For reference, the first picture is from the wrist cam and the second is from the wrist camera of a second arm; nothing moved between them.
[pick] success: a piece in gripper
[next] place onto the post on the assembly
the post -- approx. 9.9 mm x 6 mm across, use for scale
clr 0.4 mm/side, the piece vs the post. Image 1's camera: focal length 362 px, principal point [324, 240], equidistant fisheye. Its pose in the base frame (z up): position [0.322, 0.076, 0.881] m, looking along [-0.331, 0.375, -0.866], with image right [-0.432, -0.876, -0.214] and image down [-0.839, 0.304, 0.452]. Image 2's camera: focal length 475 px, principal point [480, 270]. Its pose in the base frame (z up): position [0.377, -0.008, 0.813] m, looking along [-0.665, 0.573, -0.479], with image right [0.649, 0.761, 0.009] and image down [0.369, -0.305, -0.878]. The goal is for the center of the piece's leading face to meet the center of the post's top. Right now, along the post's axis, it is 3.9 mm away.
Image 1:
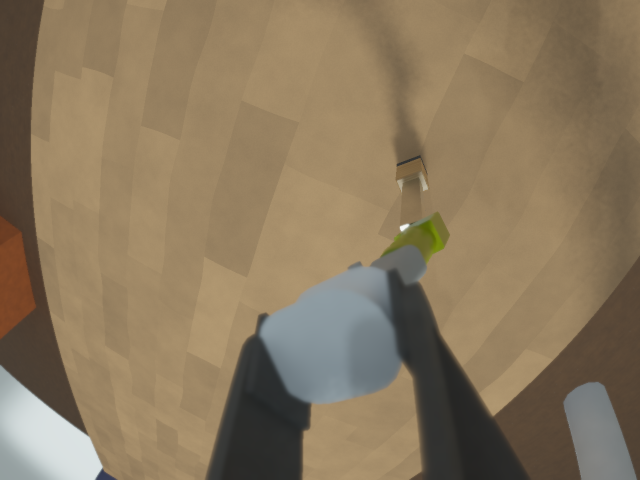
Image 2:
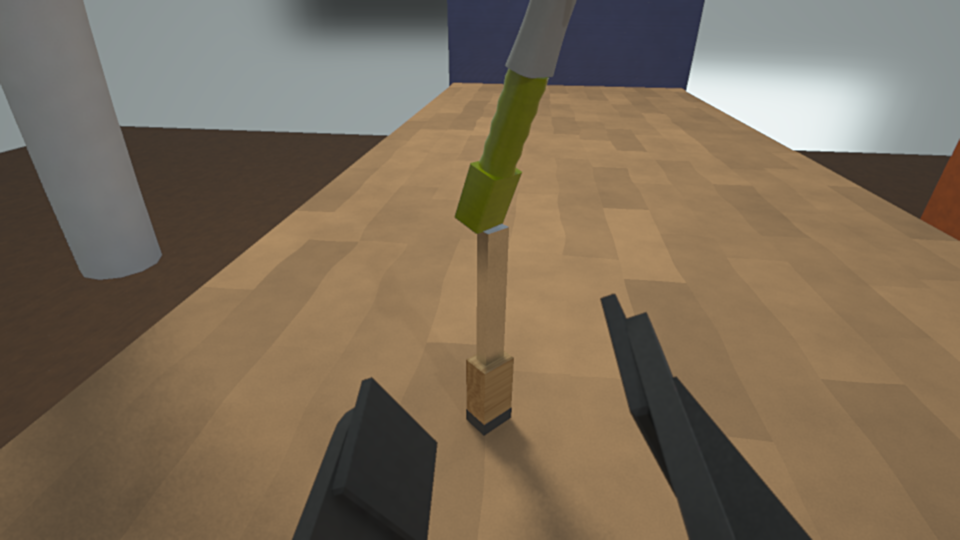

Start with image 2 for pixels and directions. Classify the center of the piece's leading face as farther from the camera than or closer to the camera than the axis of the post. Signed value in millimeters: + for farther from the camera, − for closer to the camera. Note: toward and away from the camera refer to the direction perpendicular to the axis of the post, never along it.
-3.0
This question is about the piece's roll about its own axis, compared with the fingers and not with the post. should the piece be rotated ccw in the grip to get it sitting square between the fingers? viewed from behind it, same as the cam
no
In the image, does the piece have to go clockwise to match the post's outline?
Yes.
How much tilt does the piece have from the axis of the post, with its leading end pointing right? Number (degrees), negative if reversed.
-16
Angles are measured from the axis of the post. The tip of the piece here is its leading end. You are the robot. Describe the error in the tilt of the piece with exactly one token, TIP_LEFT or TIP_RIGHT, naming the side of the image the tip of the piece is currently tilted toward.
TIP_LEFT
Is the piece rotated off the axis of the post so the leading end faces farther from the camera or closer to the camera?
farther
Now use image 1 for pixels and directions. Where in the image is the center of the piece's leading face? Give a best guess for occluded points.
[428, 231]
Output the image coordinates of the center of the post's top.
[413, 229]
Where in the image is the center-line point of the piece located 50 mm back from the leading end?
[399, 267]
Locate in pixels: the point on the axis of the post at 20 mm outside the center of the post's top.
[413, 253]
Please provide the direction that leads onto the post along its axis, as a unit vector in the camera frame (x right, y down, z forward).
[0.21, -0.45, 0.87]
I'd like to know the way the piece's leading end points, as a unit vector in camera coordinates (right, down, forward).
[0.42, -0.21, 0.88]
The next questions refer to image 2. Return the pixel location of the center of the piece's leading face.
[478, 220]
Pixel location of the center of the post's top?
[493, 227]
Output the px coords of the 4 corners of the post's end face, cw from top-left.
[477, 228], [497, 221], [509, 226], [488, 234]
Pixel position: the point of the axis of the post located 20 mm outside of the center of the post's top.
[494, 172]
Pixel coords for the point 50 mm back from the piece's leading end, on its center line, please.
[527, 76]
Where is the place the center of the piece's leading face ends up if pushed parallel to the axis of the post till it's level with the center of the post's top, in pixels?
[478, 231]
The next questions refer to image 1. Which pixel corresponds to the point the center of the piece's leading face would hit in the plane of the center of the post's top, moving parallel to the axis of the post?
[427, 227]
